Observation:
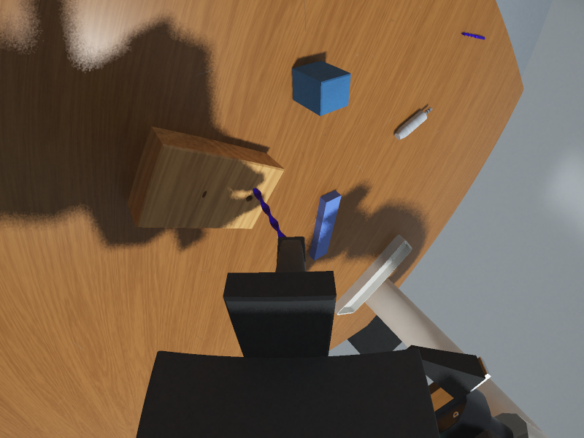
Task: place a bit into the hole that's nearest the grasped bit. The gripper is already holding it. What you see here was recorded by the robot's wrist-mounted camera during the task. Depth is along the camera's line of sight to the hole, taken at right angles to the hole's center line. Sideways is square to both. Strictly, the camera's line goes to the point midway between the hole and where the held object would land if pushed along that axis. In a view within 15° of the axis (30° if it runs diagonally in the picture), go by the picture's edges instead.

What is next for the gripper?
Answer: Swing the bit's tail end 12° right and 10° toward the camera, pivoting on its leading end. Move the bit 5.5 mm left and 5.0 mm away from the camera. Then push it straight in.

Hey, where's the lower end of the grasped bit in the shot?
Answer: [255, 189]

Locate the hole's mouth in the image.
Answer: [249, 198]

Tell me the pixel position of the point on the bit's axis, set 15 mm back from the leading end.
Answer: [268, 212]

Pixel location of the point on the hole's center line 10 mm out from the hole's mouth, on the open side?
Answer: [259, 210]

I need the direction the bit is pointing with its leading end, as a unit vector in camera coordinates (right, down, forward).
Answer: [-0.48, -0.80, 0.37]

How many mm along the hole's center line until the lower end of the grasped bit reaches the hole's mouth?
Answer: 2.2 mm

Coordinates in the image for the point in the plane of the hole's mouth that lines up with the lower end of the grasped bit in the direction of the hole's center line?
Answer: [253, 186]
